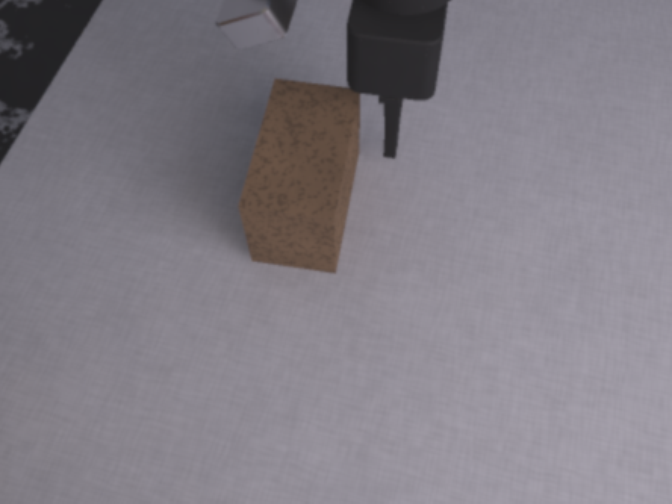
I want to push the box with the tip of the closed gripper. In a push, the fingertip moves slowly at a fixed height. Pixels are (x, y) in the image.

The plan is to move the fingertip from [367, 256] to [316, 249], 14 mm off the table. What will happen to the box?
It slides, and turns clockwise by about 15° (seen from above).
